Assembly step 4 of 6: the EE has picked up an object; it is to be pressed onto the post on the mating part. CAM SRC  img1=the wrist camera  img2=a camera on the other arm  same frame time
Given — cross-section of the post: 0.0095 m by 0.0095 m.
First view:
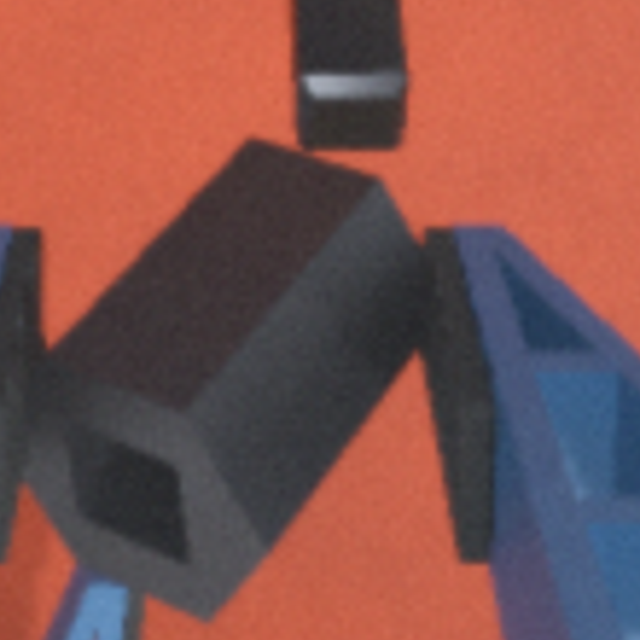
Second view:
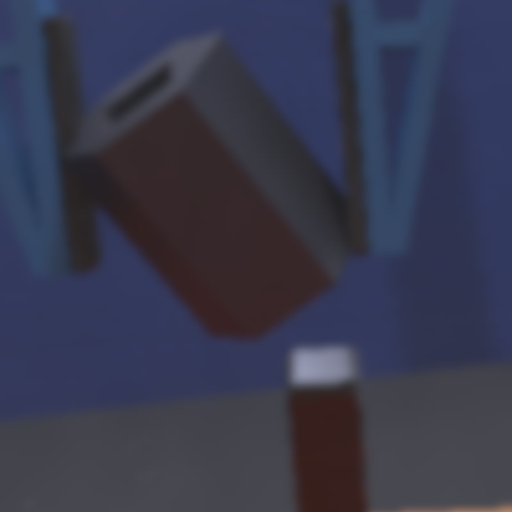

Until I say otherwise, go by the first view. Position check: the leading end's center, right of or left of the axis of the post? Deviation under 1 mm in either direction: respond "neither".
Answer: Left
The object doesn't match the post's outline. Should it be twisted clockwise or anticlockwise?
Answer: clockwise
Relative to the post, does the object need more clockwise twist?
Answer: Yes.
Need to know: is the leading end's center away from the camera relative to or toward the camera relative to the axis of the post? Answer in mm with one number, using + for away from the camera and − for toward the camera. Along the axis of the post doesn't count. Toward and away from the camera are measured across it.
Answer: 0.7
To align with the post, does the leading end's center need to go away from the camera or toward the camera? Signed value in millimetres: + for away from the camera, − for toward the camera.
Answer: -0.7
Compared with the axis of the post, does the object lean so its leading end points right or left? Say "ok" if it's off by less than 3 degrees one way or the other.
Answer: Right
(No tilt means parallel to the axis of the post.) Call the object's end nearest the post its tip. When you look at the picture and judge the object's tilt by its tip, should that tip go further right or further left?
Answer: The tip should go further left.
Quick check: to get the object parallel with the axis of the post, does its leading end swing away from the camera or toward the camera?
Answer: Toward
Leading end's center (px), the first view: (323, 254)
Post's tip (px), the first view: (353, 123)
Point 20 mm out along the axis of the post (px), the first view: (369, 316)
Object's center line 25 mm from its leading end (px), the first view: (152, 461)
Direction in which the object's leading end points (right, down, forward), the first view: [0.53, -0.44, 0.73]
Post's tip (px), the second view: (322, 365)
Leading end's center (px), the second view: (289, 282)
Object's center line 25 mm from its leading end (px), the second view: (156, 119)
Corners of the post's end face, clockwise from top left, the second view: (290, 349), (351, 345), (354, 381), (291, 385)
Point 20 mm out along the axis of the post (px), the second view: (312, 227)
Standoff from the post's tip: 13.1 mm
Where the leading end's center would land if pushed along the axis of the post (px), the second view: (297, 371)
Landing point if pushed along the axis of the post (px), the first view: (315, 131)
